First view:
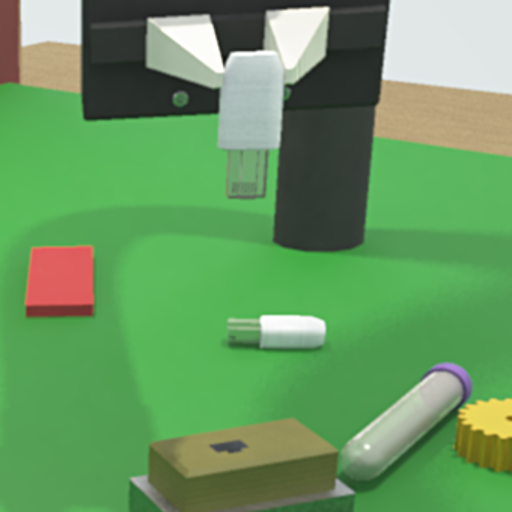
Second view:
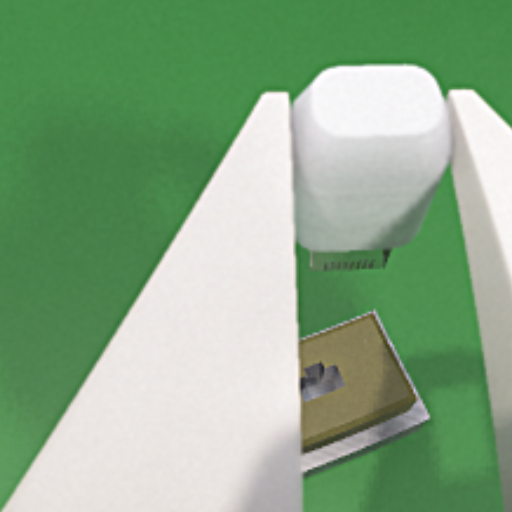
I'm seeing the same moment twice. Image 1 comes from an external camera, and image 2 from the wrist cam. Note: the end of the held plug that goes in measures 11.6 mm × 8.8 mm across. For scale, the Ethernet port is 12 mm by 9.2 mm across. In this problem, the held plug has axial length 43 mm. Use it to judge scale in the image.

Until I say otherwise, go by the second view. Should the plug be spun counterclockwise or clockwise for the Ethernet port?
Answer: Counterclockwise

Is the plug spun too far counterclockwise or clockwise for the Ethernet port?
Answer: Clockwise

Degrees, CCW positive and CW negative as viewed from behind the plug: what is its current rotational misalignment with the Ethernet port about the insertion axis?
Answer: -20.6°

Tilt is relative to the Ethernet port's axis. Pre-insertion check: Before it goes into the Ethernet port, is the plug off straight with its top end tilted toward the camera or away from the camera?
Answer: Its top end is tilted 5.5° toward the camera.

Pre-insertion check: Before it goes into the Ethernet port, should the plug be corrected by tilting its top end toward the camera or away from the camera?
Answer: Its top end should be tilted 5.5° away from the camera.

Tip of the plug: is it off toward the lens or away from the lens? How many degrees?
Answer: Away from the lens, 5.5°

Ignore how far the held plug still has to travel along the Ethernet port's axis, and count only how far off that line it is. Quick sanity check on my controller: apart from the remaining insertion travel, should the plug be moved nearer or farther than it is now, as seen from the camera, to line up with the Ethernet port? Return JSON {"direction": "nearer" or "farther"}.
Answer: {"direction": "farther"}

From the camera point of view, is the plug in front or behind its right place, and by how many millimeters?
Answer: In front, 1 mm

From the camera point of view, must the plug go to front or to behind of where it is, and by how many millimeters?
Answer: To behind, 1 mm
